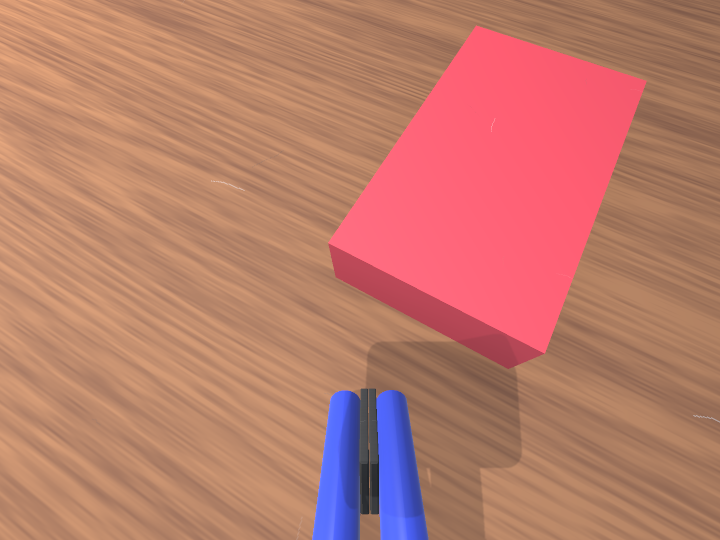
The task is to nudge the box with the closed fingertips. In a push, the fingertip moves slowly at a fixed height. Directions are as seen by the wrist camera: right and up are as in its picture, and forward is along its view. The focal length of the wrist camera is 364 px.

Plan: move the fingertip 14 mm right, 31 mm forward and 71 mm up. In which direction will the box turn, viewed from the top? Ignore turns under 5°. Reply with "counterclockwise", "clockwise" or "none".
clockwise
